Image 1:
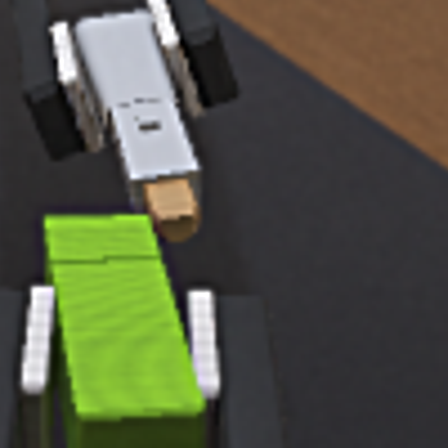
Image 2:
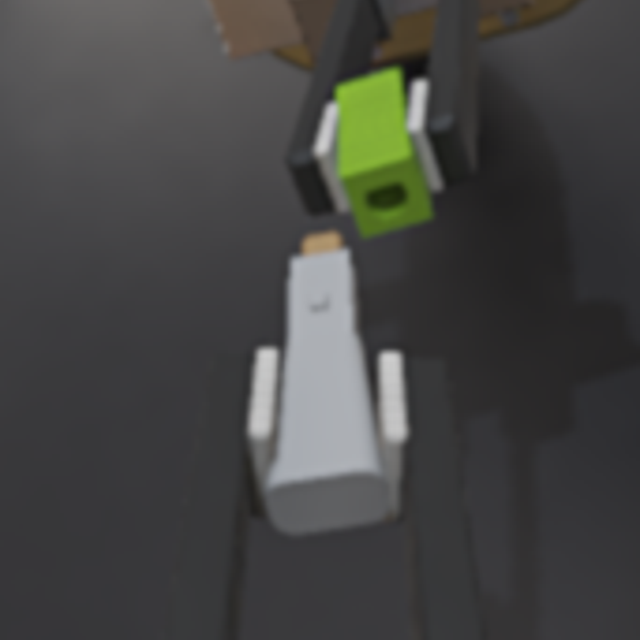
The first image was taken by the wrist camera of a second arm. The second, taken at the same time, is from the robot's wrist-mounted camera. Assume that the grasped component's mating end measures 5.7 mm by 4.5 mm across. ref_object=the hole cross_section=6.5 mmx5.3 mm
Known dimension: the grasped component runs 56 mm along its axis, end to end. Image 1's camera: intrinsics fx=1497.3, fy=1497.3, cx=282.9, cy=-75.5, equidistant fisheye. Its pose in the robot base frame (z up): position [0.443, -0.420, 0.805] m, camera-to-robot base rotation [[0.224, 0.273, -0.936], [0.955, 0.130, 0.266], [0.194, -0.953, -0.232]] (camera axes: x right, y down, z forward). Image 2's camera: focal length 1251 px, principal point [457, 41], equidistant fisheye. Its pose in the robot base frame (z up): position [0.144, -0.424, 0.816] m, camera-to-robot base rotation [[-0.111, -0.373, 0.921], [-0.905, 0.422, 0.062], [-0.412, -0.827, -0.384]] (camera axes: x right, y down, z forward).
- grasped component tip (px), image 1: [177, 225]
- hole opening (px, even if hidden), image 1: [95, 261]
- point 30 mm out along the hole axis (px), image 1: [70, 139]
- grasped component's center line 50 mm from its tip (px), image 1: [122, 55]
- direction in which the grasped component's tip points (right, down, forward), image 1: [0.22, 0.30, -0.93]
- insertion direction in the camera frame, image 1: [0.22, 0.30, -0.93]
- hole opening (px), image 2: [386, 197]
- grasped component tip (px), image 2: [323, 242]
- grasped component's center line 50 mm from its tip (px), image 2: [327, 467]
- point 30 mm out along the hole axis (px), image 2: [398, 307]
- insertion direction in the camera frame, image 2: [-0.10, -0.35, 0.93]
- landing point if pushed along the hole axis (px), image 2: [323, 217]
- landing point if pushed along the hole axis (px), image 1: [188, 258]

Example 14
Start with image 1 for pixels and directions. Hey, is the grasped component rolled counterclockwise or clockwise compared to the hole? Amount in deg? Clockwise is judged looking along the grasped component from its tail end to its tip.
clockwise, 8°

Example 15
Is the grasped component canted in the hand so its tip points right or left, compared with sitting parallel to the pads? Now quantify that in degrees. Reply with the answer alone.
right, 1°

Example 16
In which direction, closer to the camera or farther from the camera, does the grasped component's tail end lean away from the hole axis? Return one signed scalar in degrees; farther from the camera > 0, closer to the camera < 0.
0

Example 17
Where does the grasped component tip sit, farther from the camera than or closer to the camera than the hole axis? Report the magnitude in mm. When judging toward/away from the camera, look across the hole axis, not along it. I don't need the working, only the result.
farther, 3 mm

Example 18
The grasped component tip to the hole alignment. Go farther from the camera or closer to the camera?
closer

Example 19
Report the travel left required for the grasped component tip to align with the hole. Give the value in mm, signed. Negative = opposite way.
10

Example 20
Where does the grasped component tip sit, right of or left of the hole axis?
right

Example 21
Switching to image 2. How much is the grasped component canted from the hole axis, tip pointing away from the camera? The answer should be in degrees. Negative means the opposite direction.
0
